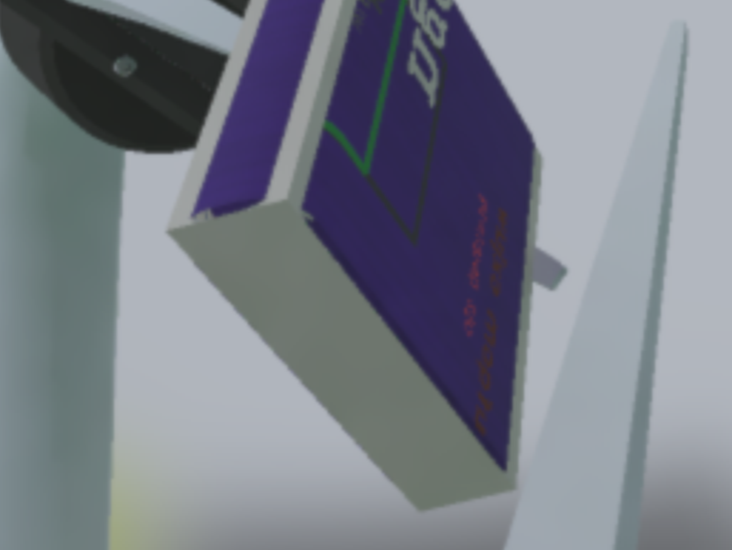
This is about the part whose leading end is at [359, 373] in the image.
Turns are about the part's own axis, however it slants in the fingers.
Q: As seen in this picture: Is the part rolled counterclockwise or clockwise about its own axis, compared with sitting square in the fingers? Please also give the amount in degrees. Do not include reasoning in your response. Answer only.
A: 19° clockwise
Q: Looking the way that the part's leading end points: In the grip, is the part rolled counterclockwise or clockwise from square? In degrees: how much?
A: 19° counterclockwise
